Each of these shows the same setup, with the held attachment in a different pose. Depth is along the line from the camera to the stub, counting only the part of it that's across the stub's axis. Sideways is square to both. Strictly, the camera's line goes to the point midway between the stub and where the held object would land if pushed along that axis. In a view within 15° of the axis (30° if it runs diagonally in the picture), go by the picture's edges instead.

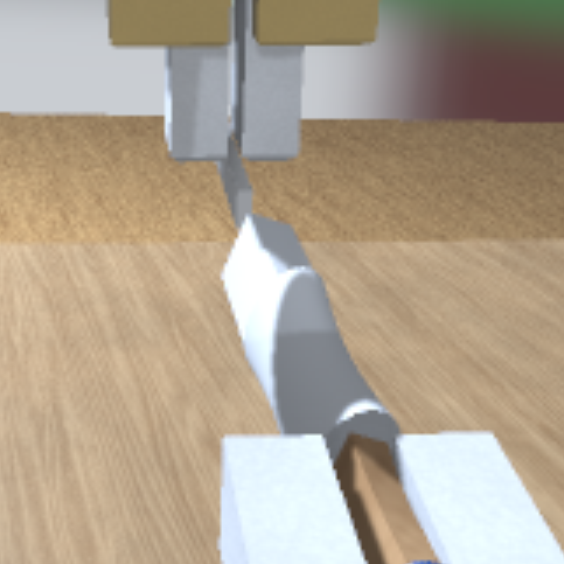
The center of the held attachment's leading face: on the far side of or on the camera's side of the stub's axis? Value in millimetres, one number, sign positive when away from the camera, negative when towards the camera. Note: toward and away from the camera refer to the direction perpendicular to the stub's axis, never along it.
1

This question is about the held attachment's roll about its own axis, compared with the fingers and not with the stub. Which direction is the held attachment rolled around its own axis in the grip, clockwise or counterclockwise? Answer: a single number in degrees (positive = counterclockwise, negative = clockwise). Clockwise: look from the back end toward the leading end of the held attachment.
-20

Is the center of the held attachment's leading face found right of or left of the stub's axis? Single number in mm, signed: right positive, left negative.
0

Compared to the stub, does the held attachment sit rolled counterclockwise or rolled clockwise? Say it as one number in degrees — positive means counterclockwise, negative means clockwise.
-20

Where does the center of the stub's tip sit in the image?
(244, 209)

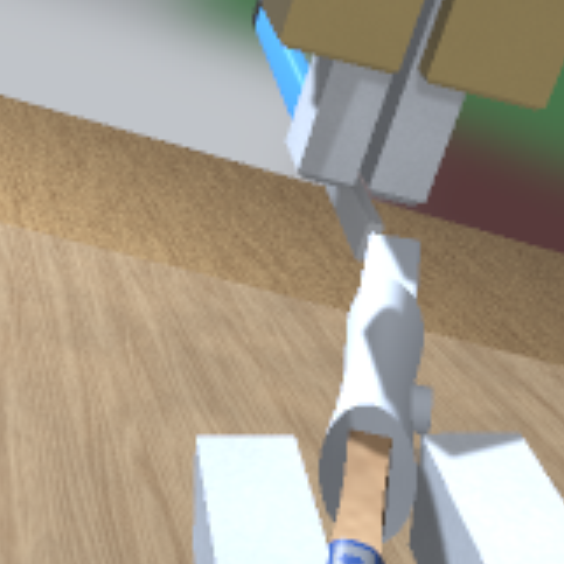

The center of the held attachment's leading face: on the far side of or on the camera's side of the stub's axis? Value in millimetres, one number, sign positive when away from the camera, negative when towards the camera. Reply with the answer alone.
1

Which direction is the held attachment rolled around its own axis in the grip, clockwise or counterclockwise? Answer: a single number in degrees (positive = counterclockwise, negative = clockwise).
-1

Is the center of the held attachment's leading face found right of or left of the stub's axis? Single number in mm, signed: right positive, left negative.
1

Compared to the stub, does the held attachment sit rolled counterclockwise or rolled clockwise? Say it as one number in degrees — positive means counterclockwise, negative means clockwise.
14

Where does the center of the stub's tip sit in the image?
(369, 242)

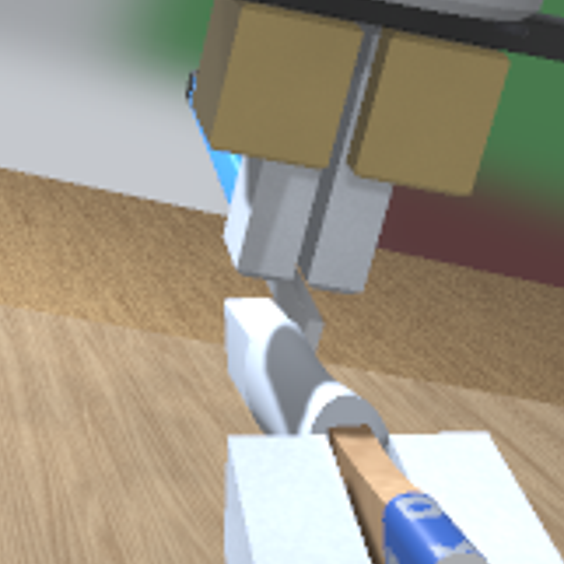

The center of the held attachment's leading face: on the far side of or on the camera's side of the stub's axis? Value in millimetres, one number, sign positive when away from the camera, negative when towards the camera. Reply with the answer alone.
-7

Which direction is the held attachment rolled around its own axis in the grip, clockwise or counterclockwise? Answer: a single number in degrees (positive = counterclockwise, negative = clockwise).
2

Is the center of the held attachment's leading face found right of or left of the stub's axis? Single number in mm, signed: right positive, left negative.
-9

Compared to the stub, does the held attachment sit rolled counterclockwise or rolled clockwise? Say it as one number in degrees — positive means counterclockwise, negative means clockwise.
14

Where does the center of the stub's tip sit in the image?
(311, 340)

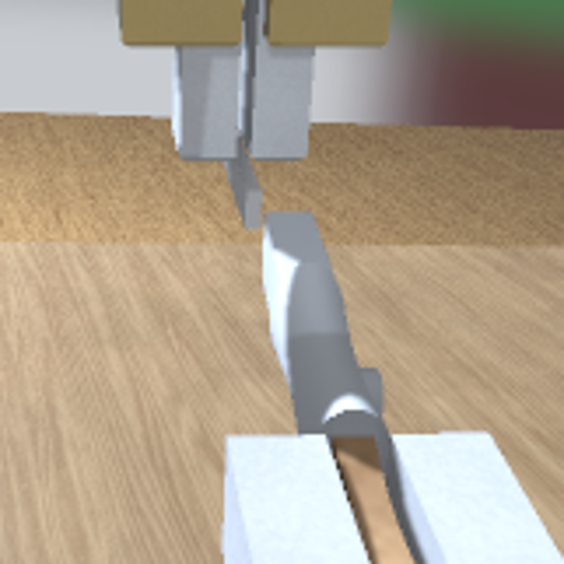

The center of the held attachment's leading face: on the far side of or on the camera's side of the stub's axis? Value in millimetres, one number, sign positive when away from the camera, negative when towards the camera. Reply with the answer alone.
1

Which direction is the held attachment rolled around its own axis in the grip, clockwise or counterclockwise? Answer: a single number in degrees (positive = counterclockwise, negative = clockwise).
0

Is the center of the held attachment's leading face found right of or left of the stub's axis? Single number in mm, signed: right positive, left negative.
3

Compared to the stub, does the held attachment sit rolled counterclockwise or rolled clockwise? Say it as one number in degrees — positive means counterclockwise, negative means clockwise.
1

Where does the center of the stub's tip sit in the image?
(253, 210)

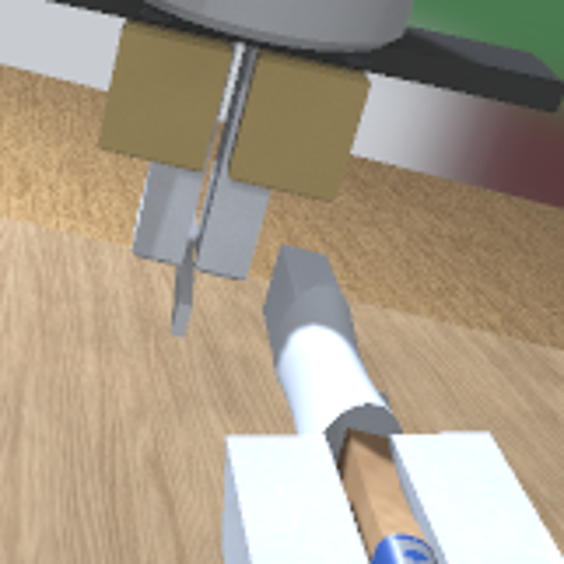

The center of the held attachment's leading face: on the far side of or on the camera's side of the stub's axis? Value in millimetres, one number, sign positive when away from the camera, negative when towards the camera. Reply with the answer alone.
-20

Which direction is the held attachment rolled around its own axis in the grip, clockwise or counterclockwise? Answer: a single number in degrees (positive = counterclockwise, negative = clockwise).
-14

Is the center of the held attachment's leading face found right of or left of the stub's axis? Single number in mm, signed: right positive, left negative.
19

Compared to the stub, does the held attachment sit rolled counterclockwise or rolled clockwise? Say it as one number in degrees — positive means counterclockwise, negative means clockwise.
-1

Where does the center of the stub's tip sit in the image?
(181, 320)

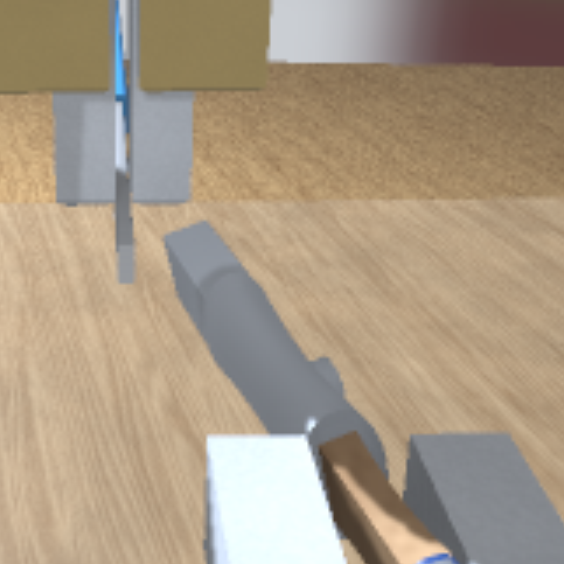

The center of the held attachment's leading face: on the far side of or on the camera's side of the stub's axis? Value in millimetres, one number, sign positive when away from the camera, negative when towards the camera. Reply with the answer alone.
-1

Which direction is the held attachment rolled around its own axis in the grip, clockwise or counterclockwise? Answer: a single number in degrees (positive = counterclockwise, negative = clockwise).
13

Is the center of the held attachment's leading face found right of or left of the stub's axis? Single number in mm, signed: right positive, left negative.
11

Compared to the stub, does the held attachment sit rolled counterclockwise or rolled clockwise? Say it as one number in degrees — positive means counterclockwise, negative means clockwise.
13

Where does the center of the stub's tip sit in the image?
(126, 264)
